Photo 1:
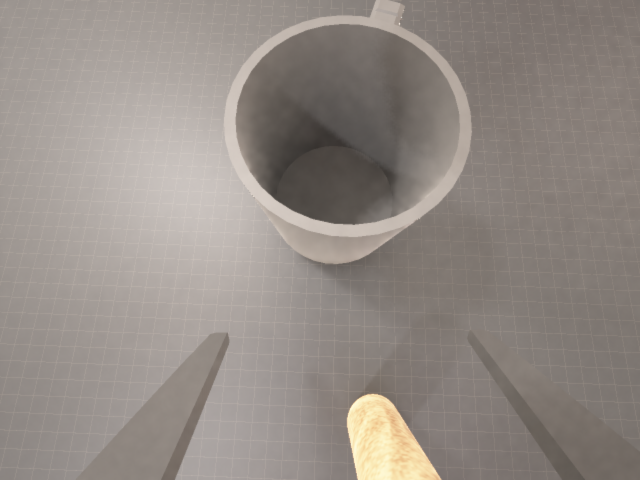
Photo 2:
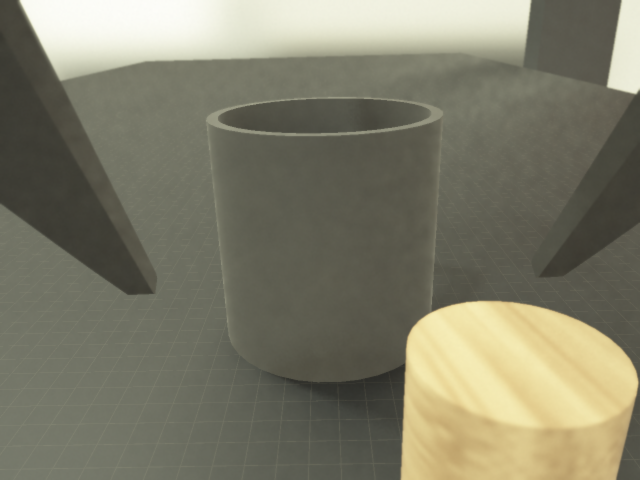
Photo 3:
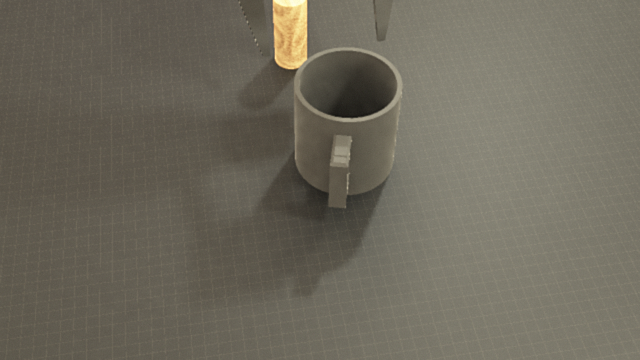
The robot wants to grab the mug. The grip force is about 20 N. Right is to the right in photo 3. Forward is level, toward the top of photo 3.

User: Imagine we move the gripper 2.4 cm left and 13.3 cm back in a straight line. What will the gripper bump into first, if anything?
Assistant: The mug
